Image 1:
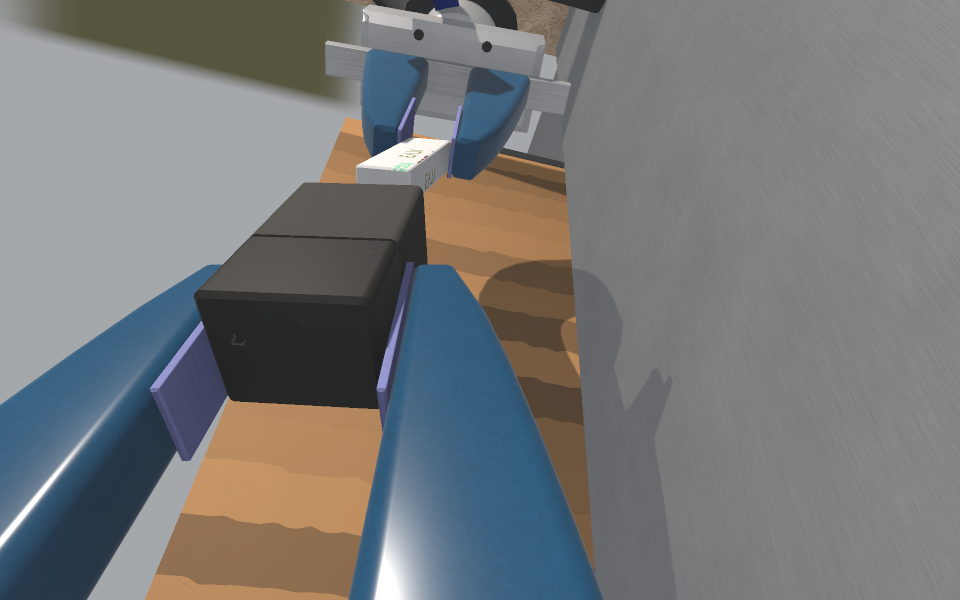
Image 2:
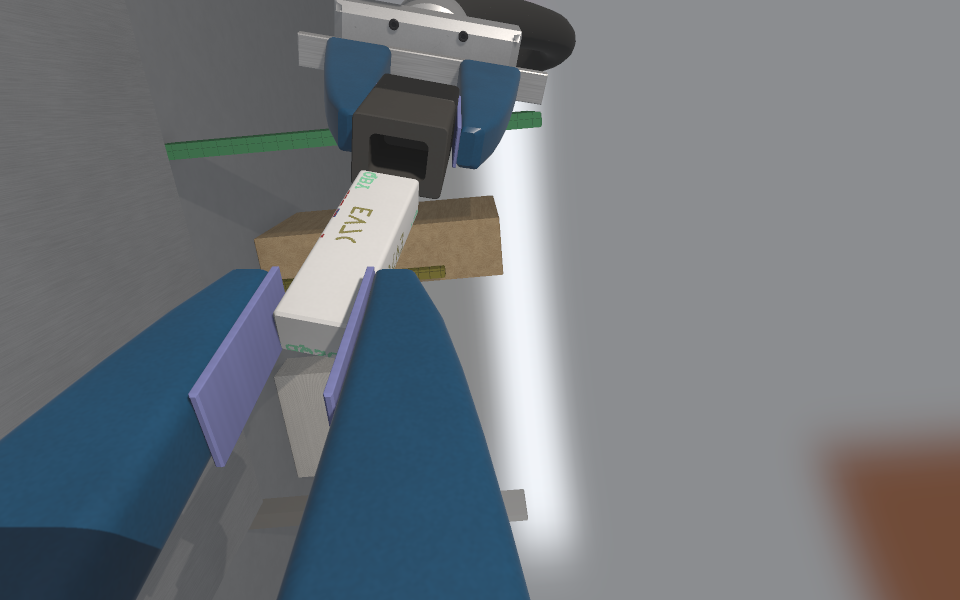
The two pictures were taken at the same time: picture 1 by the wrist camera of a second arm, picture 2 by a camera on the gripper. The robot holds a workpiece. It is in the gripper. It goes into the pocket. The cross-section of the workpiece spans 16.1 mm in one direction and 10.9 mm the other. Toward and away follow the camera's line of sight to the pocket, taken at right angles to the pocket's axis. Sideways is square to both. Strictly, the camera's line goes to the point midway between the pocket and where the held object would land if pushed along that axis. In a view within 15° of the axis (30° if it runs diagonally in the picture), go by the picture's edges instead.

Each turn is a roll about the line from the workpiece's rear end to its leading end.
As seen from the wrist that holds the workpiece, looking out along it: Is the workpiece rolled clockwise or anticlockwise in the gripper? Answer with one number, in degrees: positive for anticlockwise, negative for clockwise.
-5.9

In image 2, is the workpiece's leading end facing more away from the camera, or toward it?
away

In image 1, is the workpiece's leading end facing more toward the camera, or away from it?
toward
